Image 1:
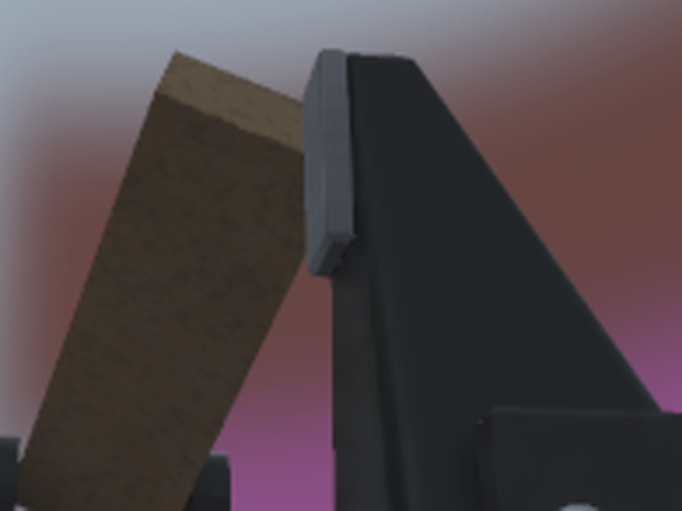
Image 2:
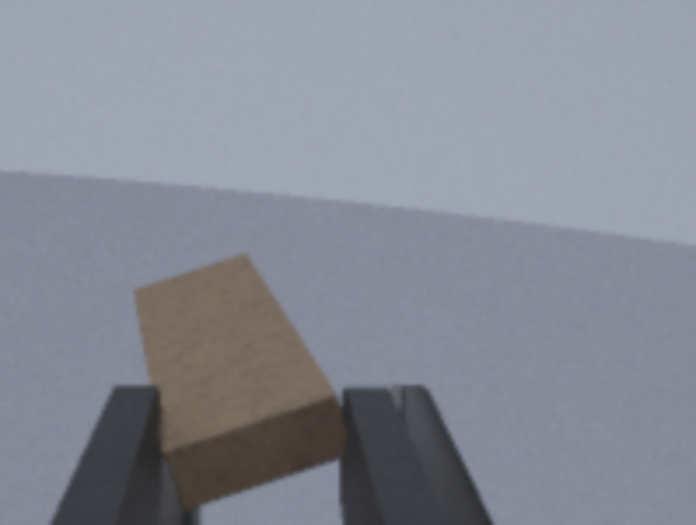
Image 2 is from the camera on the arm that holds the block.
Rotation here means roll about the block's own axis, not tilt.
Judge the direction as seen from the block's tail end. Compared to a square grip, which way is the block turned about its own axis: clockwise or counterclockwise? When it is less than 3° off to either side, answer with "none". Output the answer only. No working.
Counterclockwise
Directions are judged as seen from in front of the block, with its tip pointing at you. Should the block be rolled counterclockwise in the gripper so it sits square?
Yes
